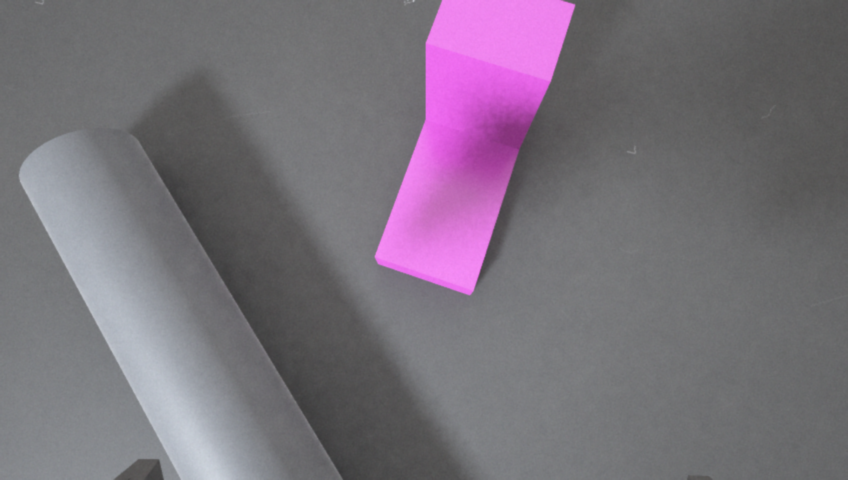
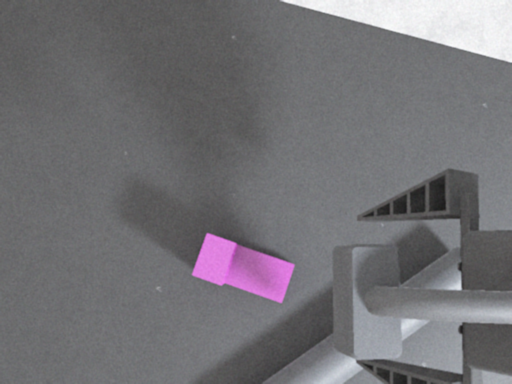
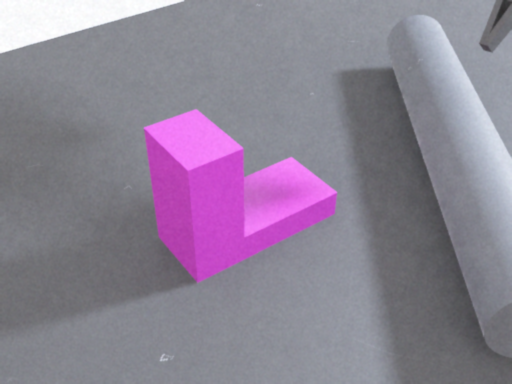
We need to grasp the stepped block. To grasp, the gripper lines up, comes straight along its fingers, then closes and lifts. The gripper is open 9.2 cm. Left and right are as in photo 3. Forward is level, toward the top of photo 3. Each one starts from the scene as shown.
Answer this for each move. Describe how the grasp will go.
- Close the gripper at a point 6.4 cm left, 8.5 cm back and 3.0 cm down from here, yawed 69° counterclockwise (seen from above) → It's held firmly, and lifts cleanly.
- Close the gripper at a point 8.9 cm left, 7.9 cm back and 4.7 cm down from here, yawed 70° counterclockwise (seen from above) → It's held firmly, and lifts cleanly.
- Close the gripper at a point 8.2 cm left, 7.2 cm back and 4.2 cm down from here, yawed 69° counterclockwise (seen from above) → It's held firmly, and lifts cleanly.
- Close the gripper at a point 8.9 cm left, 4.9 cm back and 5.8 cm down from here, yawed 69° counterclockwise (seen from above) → The fingers miss it, and close on air.
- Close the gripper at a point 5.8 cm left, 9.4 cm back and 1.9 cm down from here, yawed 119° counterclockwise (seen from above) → It slips out of the fingers as they lift.
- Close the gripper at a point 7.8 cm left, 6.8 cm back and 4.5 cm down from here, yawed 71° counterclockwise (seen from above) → It's held firmly, and lifts cleanly.
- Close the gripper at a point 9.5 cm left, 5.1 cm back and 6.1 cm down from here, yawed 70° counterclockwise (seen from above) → The fingers miss it, and close on air.
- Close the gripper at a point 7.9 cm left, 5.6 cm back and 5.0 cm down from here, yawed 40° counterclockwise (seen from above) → It slips out as the fingers close.
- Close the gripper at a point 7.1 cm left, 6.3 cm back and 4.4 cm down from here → It slips out as the fingers close.
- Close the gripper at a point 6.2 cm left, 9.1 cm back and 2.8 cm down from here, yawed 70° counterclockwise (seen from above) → It's held firmly, and lifts cleanly.
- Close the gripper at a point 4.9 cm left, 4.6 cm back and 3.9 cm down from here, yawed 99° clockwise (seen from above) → A finger hits the stepped block on the way in.
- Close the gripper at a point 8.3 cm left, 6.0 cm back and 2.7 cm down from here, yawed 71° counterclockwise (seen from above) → It's held firmly, and lifts cleanly.
